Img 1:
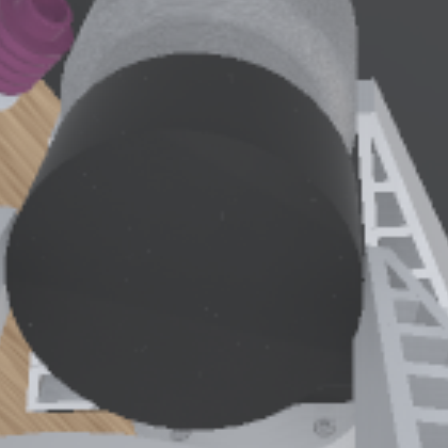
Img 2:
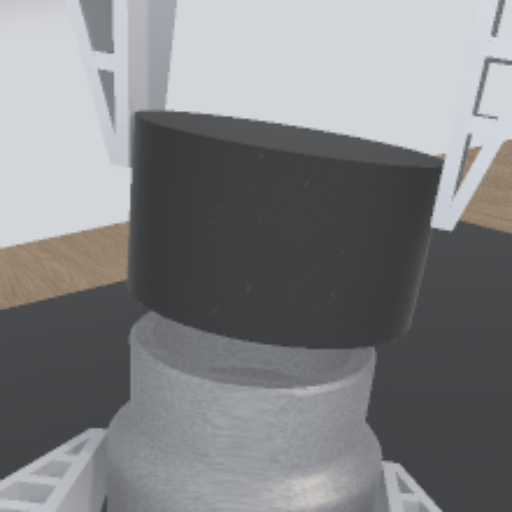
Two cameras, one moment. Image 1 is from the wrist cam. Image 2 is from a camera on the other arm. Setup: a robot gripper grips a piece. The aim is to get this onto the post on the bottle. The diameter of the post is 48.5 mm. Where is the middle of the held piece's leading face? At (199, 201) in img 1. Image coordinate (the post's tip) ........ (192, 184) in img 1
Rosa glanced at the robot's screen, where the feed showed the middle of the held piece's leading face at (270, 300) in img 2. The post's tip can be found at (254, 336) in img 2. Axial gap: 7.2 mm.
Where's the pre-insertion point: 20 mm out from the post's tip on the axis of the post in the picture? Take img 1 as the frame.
(177, 249)

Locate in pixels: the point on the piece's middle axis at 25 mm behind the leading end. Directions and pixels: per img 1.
(185, 280)

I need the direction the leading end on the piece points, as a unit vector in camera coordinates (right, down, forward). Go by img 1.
[0.07, -0.55, 0.83]

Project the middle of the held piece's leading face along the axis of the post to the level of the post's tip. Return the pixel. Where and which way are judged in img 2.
(267, 335)

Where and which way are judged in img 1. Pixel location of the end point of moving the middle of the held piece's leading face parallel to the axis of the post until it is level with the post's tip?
(204, 179)

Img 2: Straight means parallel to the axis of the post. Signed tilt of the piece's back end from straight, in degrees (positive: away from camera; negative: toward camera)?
+4°

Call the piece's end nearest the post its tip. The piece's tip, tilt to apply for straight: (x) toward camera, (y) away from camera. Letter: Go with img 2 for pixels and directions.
y

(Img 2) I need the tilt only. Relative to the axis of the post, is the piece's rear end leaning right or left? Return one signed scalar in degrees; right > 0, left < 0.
2

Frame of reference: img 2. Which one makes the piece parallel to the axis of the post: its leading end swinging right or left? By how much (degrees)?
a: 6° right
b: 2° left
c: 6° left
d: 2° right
d

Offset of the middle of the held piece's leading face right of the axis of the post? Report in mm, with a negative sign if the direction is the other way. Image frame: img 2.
2

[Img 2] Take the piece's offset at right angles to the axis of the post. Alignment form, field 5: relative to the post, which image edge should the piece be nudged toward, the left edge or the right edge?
Left edge

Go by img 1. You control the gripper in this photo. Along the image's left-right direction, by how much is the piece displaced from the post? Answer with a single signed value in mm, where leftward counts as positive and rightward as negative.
-2 mm

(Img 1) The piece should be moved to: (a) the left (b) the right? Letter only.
a
